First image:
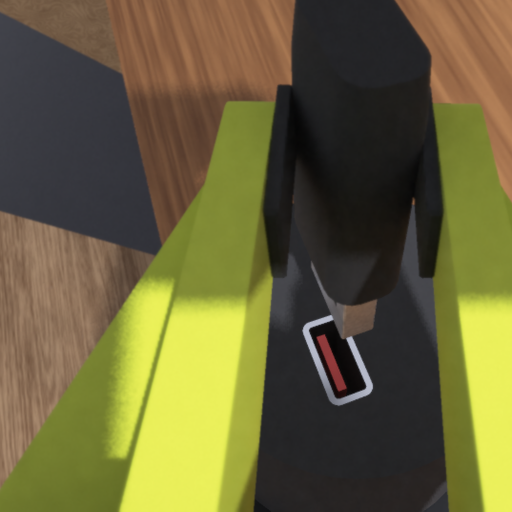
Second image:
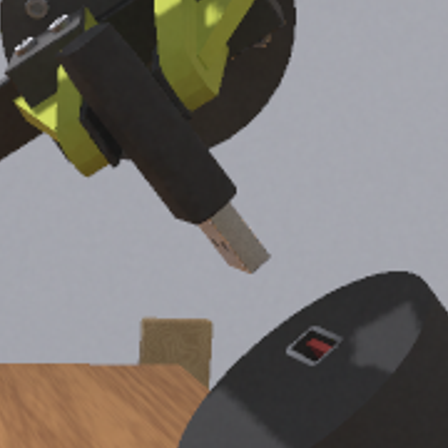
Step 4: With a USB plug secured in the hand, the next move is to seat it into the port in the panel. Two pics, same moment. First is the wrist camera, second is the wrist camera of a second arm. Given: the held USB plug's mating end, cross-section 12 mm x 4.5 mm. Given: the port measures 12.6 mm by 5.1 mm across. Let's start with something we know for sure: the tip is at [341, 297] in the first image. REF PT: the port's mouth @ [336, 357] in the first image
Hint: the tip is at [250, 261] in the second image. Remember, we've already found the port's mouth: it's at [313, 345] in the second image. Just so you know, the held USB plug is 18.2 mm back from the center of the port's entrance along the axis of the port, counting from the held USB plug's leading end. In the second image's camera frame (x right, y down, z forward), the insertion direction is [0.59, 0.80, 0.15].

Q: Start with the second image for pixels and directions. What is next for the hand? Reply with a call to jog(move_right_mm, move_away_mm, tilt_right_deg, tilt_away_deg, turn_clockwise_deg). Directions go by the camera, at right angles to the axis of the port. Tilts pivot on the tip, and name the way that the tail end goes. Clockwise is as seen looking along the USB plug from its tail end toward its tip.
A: jog(0.0, 0.0, 0, 0, 0)

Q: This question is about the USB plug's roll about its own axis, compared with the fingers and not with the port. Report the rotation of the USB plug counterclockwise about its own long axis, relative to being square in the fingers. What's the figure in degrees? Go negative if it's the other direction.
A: 22
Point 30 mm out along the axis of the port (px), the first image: [345, 247]
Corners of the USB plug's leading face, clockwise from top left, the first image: [310, 266], [340, 257], [373, 329], [341, 340]
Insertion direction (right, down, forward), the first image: [-0.08, 0.65, 0.76]
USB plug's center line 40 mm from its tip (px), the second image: [104, 70]
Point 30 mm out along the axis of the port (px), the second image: [207, 206]
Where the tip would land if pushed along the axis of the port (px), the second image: [313, 345]
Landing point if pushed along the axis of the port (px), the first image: [336, 357]

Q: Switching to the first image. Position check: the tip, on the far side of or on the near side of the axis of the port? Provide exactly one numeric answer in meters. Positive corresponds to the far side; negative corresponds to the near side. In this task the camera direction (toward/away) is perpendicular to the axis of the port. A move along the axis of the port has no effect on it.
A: 0.000
